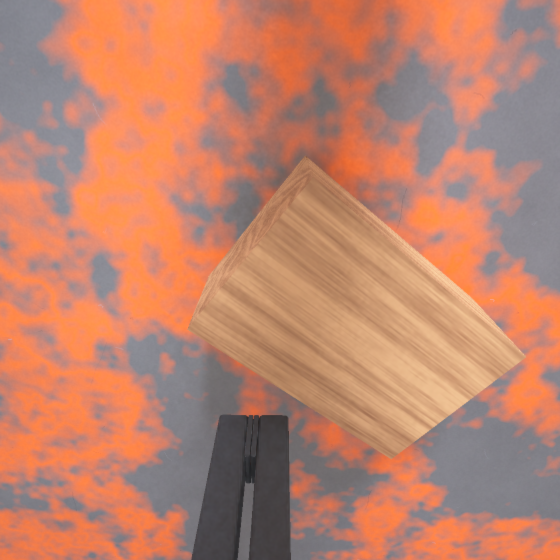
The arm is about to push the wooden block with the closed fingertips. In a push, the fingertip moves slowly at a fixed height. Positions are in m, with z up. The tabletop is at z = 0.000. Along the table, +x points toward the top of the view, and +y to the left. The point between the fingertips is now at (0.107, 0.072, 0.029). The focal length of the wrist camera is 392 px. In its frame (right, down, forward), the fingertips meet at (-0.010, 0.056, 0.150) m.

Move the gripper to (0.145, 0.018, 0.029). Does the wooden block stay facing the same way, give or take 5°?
No.

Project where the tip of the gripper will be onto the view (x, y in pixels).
(410, 345)

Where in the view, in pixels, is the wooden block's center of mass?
(349, 311)

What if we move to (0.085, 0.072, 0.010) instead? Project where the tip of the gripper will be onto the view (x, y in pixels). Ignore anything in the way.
(259, 431)

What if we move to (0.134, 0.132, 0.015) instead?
(98, 345)
